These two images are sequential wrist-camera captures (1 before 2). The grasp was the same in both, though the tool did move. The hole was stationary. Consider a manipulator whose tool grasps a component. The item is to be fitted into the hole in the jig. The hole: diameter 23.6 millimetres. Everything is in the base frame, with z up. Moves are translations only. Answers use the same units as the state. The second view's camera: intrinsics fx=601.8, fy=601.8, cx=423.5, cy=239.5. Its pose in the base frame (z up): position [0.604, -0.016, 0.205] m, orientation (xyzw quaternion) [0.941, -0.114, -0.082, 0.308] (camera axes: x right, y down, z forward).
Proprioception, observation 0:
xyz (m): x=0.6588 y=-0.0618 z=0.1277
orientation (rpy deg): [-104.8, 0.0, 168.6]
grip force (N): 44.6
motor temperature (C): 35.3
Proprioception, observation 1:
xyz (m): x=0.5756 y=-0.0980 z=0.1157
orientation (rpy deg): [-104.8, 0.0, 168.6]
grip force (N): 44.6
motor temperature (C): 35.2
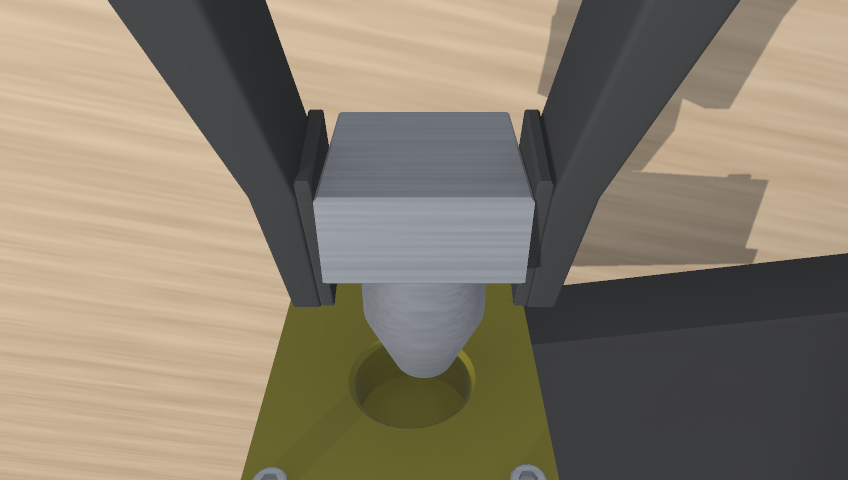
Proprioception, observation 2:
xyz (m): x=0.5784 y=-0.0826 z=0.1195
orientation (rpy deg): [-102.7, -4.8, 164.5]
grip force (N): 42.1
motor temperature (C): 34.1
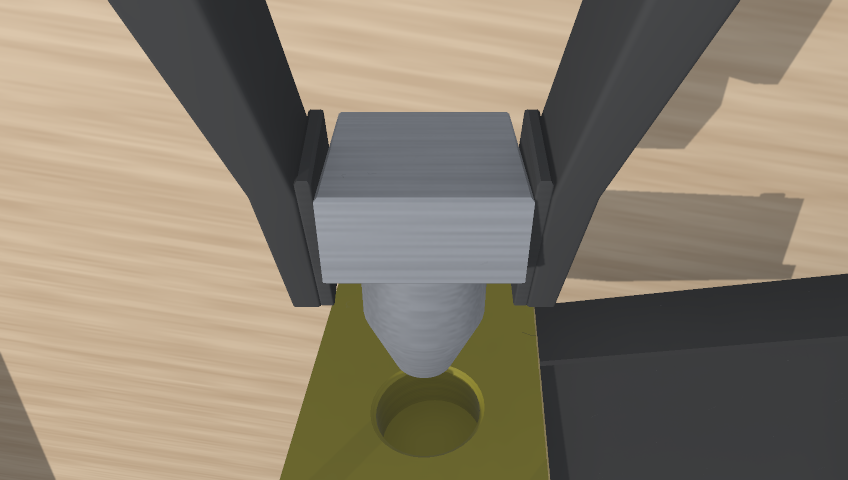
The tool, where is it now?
x=0.5784 y=-0.0826 z=0.1195
